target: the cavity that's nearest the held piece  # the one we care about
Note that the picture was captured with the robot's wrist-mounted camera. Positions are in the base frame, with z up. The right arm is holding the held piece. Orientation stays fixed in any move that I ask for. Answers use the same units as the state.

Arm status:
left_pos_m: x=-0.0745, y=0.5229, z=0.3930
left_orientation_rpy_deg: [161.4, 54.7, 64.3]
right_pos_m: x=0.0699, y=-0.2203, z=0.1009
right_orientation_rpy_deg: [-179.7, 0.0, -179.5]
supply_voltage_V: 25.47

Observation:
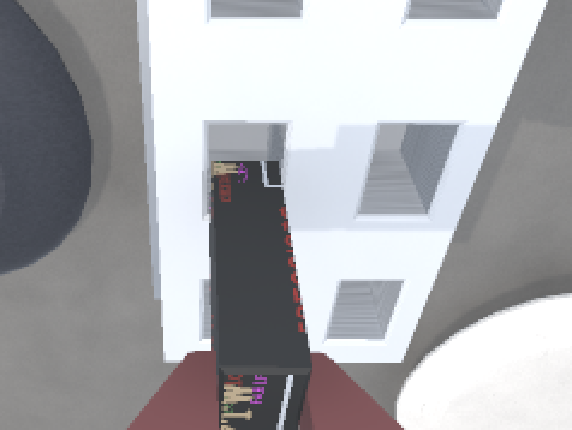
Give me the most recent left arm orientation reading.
[161.4, 54.7, 64.3]

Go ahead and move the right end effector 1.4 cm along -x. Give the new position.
x=0.0559, y=-0.2203, z=0.1009
